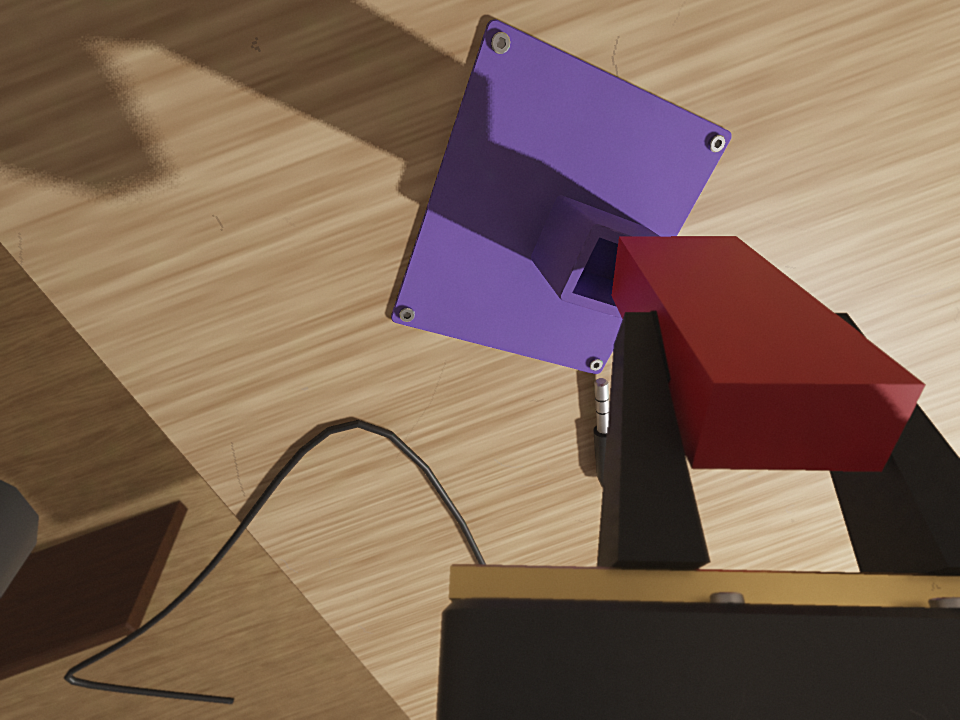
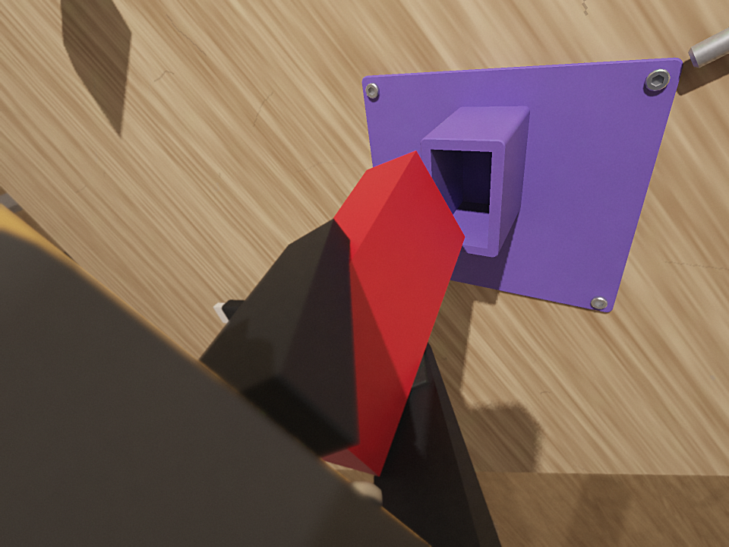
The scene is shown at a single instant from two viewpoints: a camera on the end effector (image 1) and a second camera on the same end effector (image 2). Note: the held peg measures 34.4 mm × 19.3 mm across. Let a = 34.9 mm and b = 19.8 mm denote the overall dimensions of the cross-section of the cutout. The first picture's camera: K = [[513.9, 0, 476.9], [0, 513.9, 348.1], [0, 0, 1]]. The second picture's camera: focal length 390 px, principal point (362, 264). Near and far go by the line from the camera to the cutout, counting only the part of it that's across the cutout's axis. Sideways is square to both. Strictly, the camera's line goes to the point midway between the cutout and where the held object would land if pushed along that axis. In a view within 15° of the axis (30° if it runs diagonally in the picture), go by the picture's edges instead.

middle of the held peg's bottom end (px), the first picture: (671, 266)
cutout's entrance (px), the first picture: (630, 280)
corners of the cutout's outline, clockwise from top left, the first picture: (599, 237), (687, 268), (657, 319), (572, 292)
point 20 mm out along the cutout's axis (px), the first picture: (658, 306)
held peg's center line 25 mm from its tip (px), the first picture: (699, 301)
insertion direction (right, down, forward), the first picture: [-0.17, -0.50, 0.85]
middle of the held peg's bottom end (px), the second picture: (416, 203)
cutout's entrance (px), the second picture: (460, 200)
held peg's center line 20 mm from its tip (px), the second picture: (395, 244)
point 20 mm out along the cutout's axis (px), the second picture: (439, 229)
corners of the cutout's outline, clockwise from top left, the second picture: (430, 149), (492, 151), (487, 248), (434, 240)
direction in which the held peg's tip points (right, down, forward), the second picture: [0.39, -0.70, 0.60]
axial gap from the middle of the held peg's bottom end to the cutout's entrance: 11.7 mm
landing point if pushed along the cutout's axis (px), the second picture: (429, 189)
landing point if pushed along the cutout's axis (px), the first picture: (654, 254)
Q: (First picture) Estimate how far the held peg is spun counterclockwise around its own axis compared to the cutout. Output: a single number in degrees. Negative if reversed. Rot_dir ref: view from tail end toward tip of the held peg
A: +22
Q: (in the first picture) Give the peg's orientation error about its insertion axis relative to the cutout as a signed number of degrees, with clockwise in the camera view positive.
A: -22°
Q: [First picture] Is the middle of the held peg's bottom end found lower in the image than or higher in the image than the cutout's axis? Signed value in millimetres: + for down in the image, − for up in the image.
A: -11.3
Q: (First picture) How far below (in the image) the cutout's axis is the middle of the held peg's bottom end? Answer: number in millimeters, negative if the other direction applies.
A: -11.3
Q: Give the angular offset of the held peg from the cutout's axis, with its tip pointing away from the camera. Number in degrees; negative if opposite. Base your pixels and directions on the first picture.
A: +9
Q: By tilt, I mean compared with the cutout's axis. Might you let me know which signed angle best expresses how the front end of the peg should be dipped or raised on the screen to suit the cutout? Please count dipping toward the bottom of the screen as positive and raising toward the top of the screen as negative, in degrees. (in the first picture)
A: +7°
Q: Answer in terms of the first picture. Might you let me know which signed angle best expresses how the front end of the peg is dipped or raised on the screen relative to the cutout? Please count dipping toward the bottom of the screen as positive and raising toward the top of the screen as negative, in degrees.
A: -7°
